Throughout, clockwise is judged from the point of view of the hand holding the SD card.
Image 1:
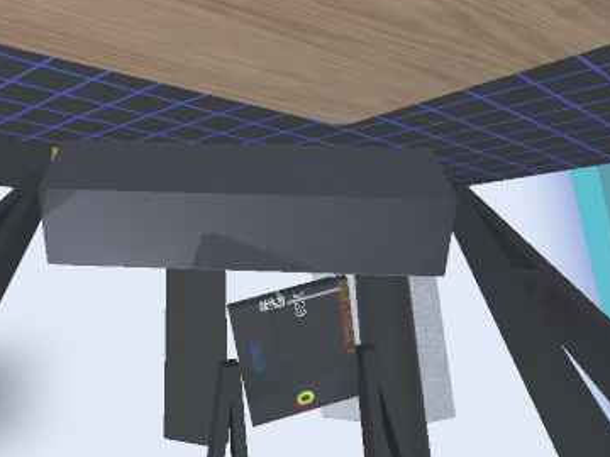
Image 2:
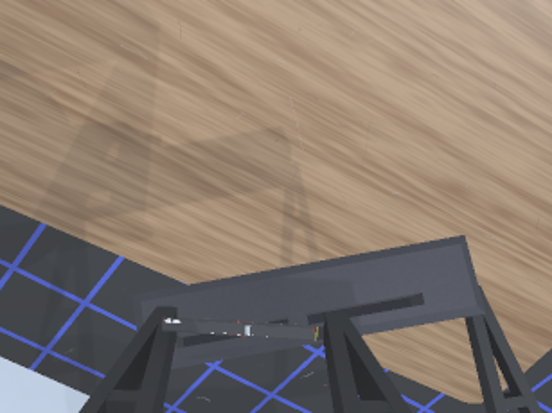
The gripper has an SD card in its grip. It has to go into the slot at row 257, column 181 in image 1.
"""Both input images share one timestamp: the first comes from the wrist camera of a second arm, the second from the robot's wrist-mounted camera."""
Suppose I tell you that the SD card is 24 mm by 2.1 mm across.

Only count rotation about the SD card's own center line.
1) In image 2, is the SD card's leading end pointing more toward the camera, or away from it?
Away
